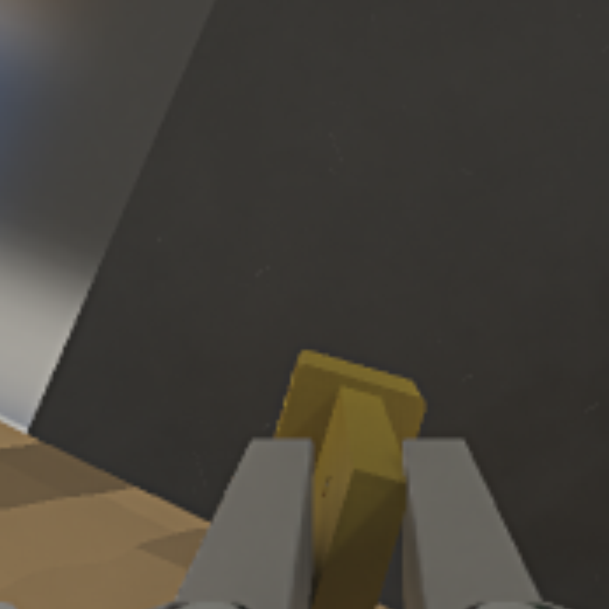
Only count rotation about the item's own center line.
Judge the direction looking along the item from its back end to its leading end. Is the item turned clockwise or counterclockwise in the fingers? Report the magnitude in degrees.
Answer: 17 degrees clockwise

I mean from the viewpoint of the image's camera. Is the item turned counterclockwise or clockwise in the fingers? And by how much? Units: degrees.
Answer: 17 degrees clockwise

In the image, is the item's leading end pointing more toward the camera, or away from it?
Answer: away
